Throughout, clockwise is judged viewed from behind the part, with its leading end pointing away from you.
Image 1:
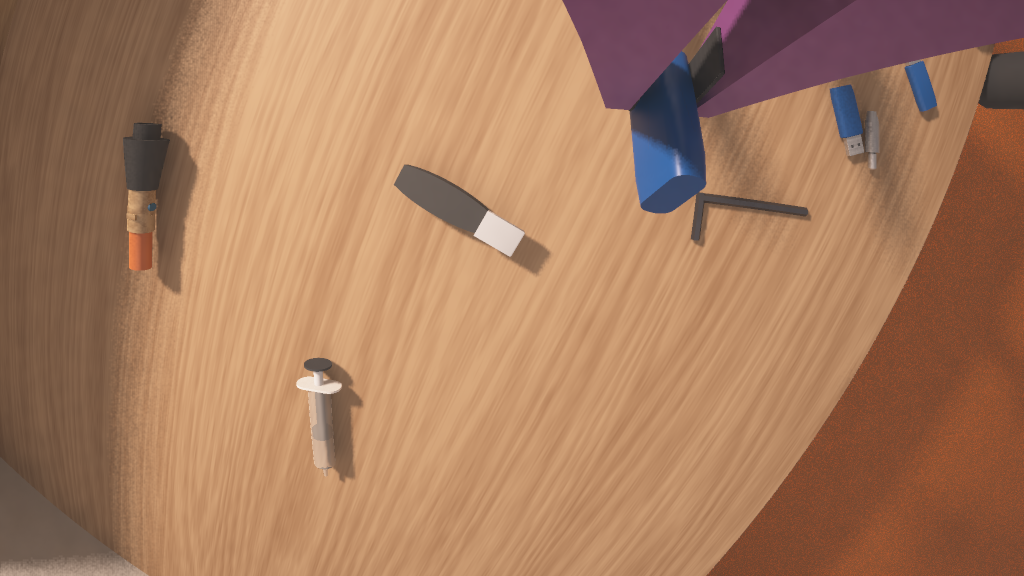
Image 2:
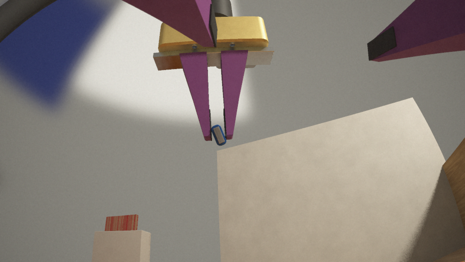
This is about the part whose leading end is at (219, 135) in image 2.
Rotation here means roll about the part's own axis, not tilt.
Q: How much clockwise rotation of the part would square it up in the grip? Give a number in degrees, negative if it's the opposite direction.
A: -19
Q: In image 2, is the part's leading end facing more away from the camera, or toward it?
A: toward
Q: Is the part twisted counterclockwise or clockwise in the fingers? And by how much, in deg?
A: clockwise, 19 degrees
